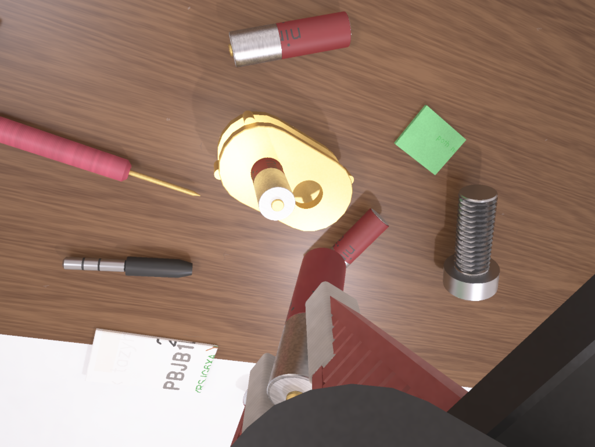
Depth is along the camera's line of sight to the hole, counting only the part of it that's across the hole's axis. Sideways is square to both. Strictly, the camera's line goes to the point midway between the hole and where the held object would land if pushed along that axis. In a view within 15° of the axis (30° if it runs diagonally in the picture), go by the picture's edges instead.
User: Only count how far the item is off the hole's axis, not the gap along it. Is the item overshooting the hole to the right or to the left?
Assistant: left
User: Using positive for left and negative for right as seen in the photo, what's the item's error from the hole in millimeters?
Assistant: +5.5 mm
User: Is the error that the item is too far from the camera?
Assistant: No
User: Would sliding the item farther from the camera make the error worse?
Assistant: No
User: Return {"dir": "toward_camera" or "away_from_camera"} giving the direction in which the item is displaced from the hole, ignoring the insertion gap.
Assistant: {"dir": "toward_camera"}
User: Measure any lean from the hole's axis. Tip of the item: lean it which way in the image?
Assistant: Left
